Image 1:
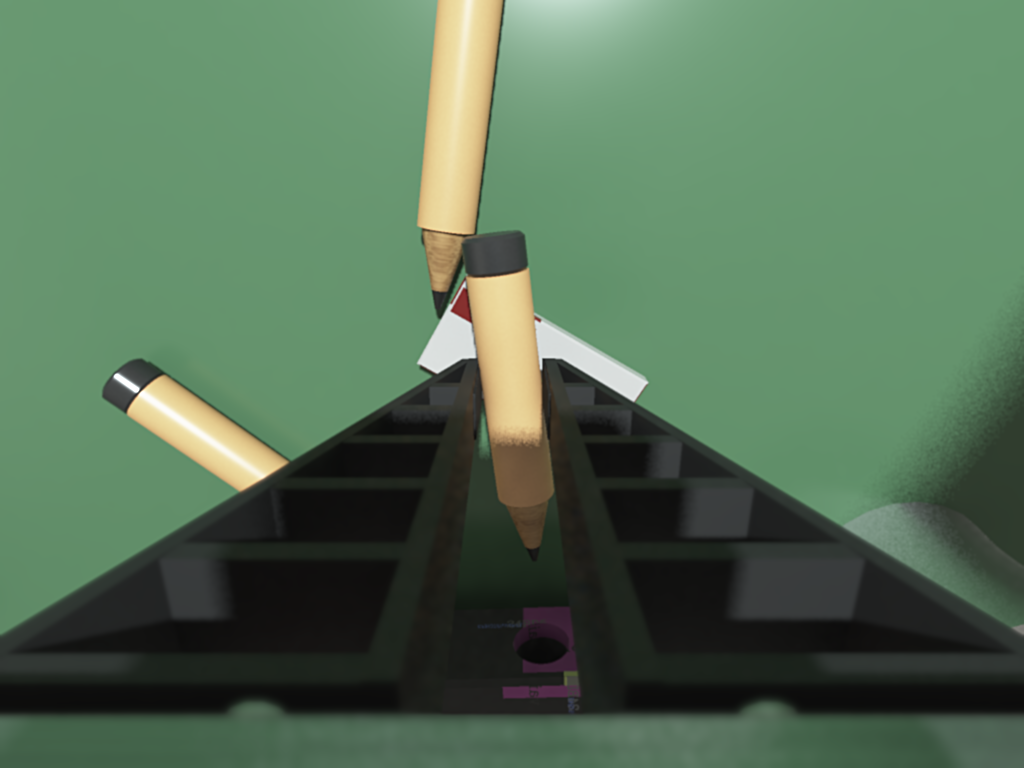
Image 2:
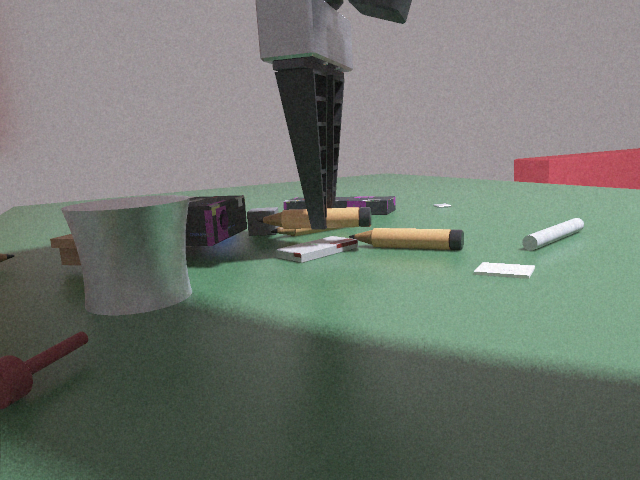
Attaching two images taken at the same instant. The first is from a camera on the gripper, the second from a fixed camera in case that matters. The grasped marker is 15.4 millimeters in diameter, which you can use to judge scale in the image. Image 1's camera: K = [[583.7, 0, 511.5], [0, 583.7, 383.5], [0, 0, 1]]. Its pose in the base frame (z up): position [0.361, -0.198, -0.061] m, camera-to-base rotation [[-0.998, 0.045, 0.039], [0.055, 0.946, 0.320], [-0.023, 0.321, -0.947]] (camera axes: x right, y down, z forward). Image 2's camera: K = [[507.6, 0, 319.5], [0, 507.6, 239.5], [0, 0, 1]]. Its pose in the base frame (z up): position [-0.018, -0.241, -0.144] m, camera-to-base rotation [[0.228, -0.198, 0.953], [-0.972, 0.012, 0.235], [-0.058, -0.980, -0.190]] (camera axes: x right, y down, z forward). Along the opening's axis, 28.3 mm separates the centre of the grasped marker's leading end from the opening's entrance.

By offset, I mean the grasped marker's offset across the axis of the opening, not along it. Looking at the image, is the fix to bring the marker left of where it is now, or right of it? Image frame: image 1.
The fix is to bring it right.
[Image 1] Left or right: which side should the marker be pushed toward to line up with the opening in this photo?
right
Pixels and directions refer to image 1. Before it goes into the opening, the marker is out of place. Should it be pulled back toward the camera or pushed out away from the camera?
Pulled back
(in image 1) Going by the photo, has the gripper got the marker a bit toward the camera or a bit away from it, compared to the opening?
A bit away from the camera, 1.2 mm.
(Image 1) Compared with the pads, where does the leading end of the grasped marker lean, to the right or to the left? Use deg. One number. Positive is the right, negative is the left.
7
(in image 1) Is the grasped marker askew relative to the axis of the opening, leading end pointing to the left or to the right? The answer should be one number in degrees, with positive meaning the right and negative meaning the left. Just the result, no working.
4
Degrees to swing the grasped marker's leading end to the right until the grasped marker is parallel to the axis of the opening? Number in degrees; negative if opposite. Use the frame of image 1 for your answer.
-4
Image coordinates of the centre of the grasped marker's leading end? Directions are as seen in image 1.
x=534, y=560
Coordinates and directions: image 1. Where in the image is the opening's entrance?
x=541, y=642
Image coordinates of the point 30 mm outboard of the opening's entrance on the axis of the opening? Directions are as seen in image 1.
x=537, y=557
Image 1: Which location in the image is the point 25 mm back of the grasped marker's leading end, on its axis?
x=524, y=482
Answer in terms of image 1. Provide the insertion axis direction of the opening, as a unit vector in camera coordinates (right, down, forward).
[0.06, 0.95, 0.32]
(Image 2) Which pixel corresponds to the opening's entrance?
x=224, y=219
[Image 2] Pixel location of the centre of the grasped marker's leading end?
x=257, y=220
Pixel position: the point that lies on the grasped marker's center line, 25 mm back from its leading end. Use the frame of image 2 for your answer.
x=287, y=219
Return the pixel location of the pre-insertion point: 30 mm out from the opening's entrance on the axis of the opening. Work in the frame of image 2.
x=258, y=219
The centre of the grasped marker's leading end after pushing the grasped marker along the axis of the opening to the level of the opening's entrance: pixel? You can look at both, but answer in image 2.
x=224, y=221
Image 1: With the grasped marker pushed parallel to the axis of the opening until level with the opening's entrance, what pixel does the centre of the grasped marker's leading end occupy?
x=538, y=639
